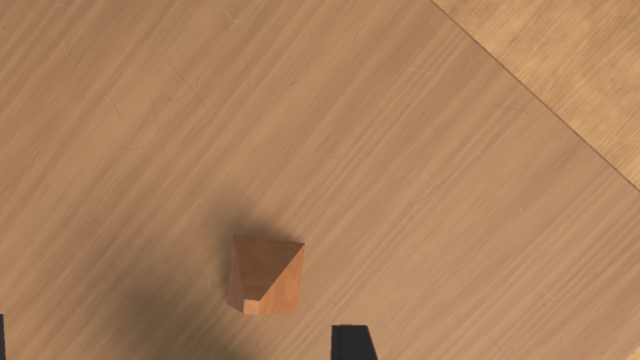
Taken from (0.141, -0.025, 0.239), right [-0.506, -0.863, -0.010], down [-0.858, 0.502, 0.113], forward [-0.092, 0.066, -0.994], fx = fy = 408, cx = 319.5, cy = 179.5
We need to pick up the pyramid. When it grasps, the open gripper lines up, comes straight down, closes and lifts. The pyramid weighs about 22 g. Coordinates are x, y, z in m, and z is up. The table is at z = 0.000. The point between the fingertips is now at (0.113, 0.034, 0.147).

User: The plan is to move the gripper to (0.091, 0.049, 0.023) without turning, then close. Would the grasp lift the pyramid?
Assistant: Yes.

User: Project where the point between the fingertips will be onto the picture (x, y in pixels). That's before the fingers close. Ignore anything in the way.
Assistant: (254, 280)

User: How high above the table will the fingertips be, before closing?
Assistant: 0.023 m
